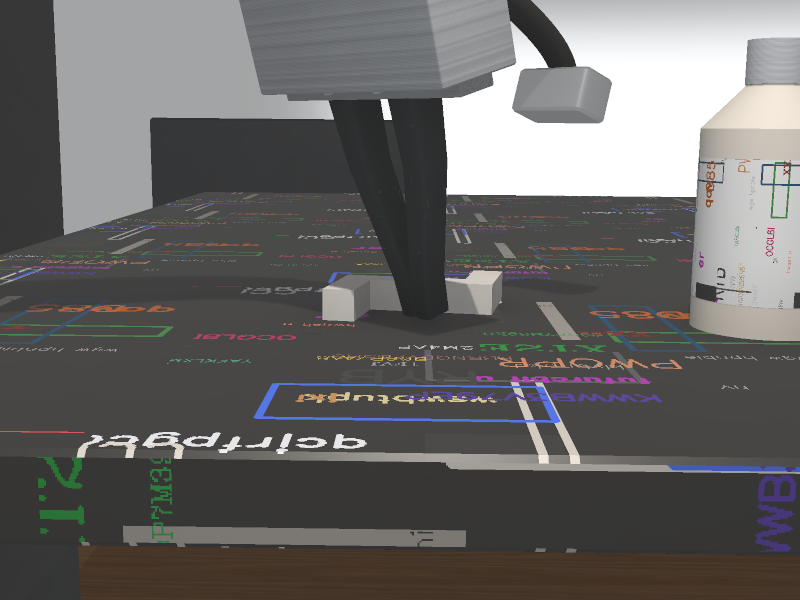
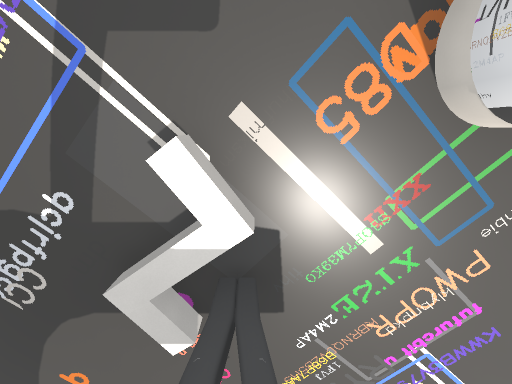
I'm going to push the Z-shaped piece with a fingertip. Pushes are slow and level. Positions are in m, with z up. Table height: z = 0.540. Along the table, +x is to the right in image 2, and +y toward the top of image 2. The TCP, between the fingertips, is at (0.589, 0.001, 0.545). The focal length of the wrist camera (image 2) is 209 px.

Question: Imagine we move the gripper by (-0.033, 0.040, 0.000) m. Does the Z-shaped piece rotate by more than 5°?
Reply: Yes.

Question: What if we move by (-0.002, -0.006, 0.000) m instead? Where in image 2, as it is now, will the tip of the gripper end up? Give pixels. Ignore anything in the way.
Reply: (234, 295)

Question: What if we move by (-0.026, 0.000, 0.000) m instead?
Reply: (189, 285)

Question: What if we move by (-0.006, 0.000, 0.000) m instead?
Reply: (227, 285)
